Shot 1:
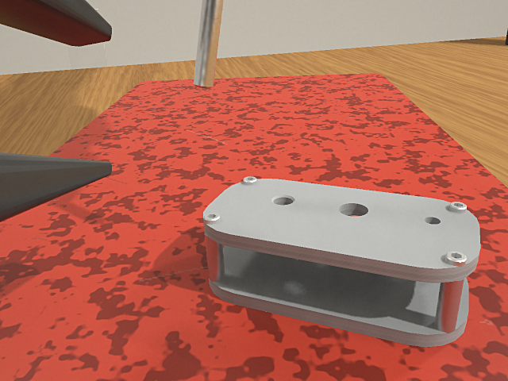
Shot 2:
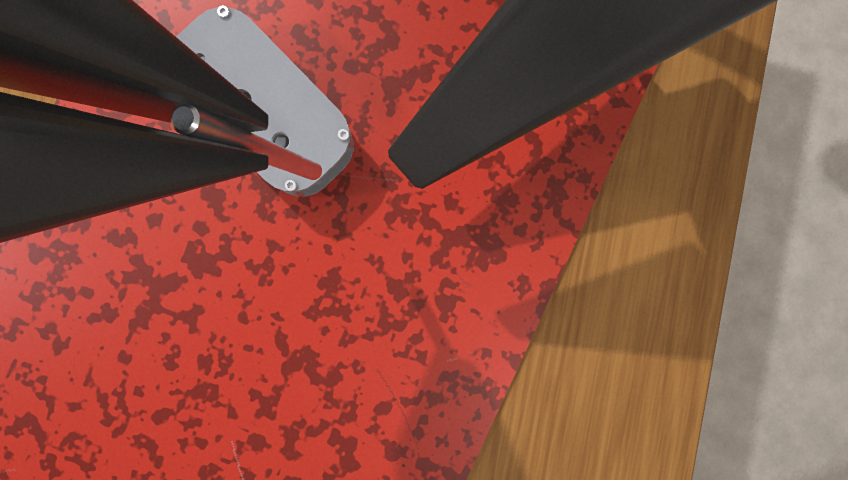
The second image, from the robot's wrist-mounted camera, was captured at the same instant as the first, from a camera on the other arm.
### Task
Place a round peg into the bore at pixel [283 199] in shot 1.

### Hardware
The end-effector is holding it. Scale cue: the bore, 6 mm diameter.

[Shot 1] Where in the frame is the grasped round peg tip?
(203, 87)

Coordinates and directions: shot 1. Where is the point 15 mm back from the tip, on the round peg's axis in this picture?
(209, 33)

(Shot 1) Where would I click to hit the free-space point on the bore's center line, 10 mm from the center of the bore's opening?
(282, 169)

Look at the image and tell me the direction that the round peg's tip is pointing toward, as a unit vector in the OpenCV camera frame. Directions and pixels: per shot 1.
[-0.15, 0.93, 0.35]

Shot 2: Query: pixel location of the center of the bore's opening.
(280, 141)

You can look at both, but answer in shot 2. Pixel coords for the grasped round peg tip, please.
(314, 171)

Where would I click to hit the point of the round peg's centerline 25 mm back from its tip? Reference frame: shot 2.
(281, 158)

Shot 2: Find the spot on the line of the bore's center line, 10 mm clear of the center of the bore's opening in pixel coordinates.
(274, 135)

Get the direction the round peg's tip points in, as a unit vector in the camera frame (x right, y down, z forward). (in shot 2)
[0.14, 0.01, 0.99]

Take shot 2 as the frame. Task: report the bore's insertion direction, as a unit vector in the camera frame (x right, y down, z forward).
[-0.06, 0.00, 1.00]

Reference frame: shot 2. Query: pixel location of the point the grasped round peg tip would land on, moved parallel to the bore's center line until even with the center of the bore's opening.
(327, 183)

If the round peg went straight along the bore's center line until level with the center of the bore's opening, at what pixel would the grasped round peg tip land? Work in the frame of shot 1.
(212, 191)

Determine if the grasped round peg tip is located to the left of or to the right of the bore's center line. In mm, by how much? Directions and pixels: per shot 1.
22 mm left

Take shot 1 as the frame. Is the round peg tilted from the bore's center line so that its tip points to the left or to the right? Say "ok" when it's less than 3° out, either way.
left

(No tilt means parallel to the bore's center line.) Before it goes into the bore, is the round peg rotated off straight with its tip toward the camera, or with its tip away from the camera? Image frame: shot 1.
It's rotated with its tip toward the camera.

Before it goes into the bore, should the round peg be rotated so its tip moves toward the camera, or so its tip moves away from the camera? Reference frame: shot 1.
It should be rotated so its tip moves away from the camera.

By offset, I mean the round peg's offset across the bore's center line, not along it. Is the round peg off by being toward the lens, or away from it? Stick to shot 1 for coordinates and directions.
Away from the lens, 9 mm.

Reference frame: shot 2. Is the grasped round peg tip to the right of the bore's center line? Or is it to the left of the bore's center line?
right

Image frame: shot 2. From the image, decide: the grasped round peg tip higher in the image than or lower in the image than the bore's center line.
lower

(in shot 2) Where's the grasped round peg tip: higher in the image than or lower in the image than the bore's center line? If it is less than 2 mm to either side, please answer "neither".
lower
